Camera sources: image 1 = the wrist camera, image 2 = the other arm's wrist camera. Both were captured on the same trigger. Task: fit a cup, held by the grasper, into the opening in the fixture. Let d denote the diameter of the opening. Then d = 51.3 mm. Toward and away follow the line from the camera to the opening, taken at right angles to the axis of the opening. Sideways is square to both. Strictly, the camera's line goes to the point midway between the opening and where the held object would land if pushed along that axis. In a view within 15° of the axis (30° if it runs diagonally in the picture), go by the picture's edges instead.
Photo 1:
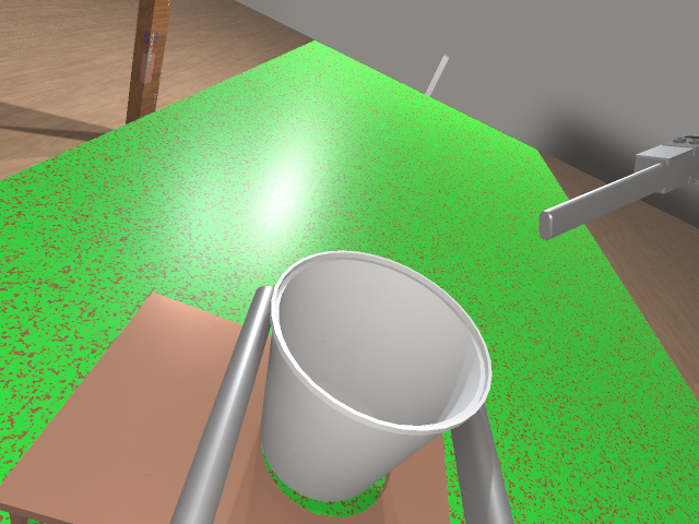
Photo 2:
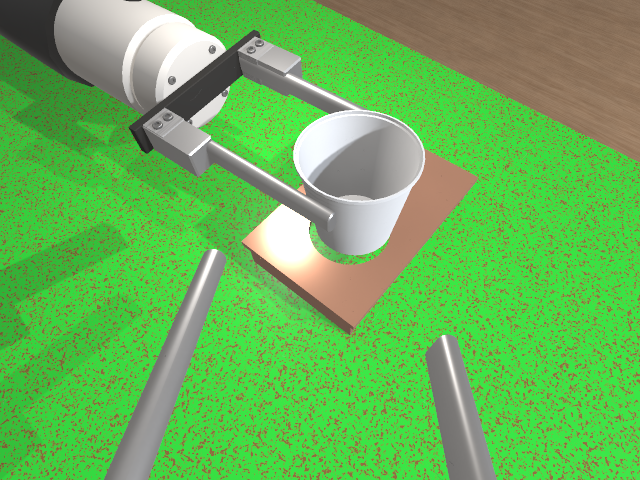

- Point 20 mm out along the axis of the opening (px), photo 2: (350, 210)
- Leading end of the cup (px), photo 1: (324, 434)
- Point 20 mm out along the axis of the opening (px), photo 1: (349, 413)

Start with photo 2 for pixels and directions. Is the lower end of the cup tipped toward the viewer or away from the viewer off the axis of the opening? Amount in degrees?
Toward, 3°
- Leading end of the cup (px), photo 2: (353, 223)
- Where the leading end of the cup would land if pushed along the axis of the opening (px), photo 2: (353, 226)
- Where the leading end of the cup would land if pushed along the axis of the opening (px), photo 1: (321, 439)
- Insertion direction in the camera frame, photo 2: [0.04, 0.53, 0.85]
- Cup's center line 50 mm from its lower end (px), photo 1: (373, 347)

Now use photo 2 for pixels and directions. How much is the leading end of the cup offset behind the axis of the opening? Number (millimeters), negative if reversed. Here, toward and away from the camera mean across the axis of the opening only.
2.0

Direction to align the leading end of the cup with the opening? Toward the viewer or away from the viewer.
Toward
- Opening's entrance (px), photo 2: (349, 228)
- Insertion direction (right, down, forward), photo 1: [-0.39, 0.74, 0.55]
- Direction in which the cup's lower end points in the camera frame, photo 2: [0.02, 0.58, 0.82]
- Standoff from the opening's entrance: 3.3 mm
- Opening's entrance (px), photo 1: (328, 444)

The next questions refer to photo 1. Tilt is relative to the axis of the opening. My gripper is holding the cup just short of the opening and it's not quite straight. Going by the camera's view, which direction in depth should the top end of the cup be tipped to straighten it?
Away from the camera

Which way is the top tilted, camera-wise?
Toward the camera.
